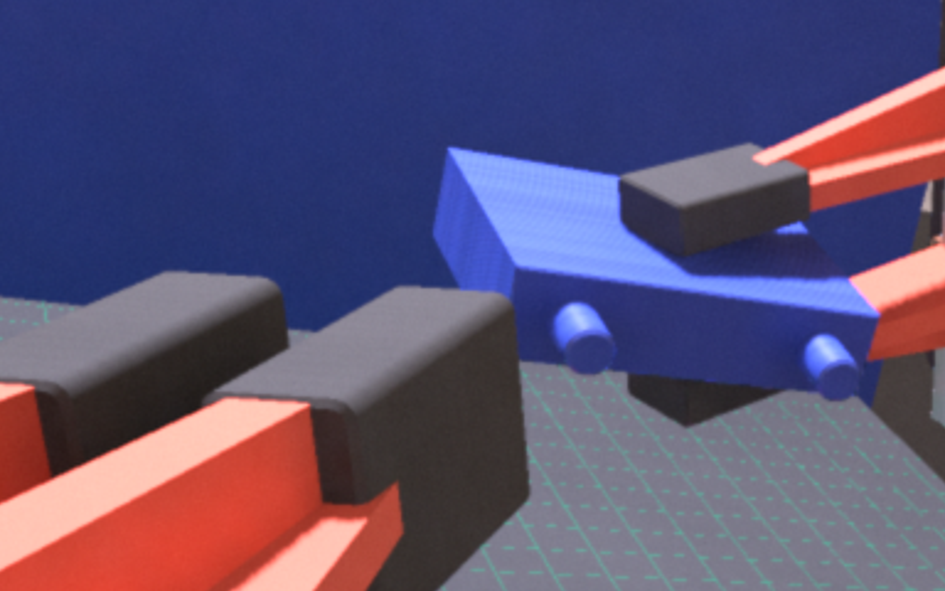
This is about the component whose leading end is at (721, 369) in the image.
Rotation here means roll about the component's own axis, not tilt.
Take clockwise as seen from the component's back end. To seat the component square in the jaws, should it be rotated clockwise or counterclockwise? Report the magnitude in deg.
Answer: clockwise, 15°
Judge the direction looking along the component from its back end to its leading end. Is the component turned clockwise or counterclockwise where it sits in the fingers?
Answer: counterclockwise
